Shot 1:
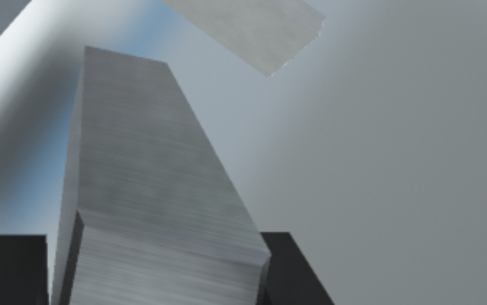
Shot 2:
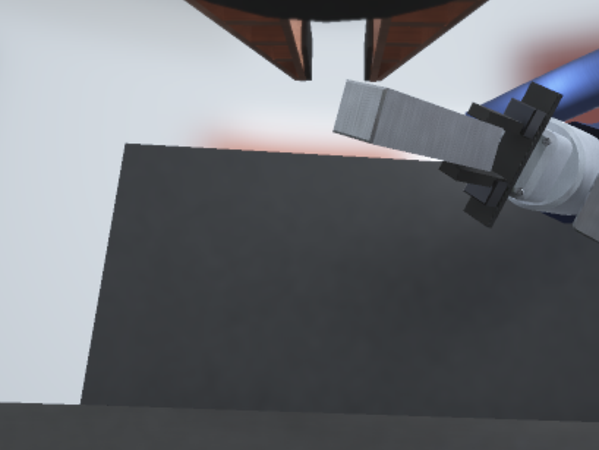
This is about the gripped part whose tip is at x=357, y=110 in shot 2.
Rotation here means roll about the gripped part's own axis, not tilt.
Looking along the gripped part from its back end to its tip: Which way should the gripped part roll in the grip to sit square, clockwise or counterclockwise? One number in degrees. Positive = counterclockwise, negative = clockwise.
13
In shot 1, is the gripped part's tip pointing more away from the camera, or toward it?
Away
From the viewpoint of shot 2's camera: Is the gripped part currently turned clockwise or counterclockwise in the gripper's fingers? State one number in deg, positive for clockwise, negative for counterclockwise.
-13
